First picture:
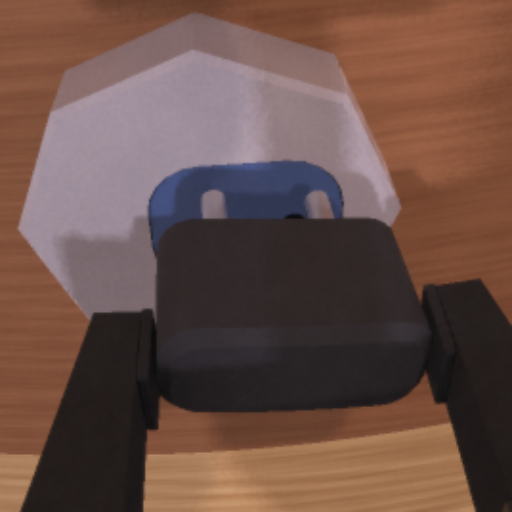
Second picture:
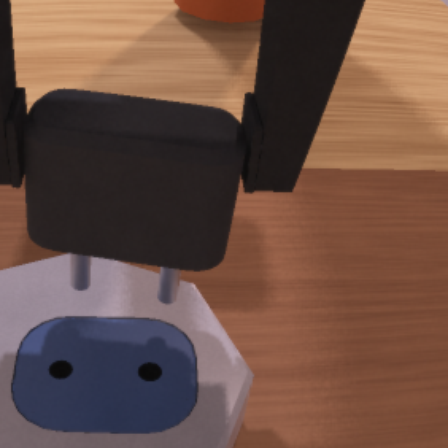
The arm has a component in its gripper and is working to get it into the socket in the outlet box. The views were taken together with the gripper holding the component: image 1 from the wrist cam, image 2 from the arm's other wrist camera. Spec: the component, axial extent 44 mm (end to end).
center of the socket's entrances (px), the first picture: [246, 226]
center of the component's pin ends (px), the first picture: [264, 198]
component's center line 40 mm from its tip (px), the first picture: [295, 360]
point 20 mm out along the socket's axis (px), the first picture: [251, 293]
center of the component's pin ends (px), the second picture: [123, 291]
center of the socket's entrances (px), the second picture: [105, 370]
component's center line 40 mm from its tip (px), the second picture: [134, 134]
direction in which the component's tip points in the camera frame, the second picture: [-0.06, 0.76, 0.64]
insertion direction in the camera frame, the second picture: [-0.01, 0.77, 0.63]
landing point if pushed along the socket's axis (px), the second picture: [123, 322]
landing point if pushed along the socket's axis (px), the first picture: [261, 168]
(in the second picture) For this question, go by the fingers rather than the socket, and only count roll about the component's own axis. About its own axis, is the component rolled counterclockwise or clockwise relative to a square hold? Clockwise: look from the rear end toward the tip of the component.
clockwise
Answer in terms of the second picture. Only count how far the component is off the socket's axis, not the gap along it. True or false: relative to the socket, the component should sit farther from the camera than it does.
False
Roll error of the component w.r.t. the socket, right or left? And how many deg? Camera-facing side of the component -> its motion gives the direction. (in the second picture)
left, 7.6°
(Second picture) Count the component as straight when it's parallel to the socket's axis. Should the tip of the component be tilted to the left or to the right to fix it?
The tip should be tilted to the right.
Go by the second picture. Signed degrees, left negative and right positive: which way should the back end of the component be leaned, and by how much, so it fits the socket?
-2.9°
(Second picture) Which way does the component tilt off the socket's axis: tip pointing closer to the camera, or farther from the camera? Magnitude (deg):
farther, 1.0°
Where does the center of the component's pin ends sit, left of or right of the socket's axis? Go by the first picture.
right
